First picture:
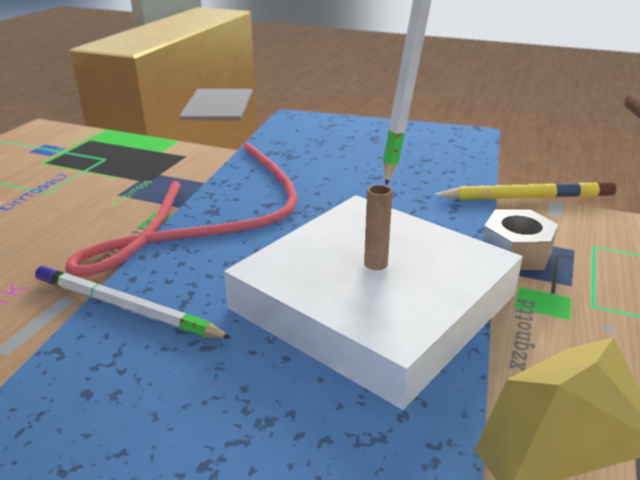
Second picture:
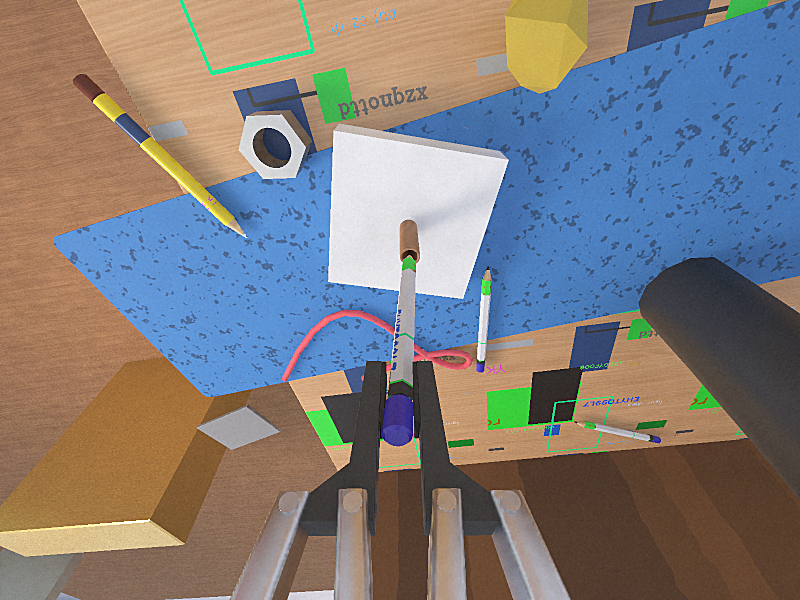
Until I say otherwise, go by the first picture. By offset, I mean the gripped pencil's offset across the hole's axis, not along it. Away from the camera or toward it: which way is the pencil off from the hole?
toward

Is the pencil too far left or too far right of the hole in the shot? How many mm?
Right, 3.1 mm

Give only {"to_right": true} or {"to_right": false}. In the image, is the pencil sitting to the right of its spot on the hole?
{"to_right": true}

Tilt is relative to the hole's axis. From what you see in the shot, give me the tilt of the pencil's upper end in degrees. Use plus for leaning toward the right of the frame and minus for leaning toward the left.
7°

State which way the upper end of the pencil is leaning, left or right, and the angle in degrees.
Right, 7 degrees
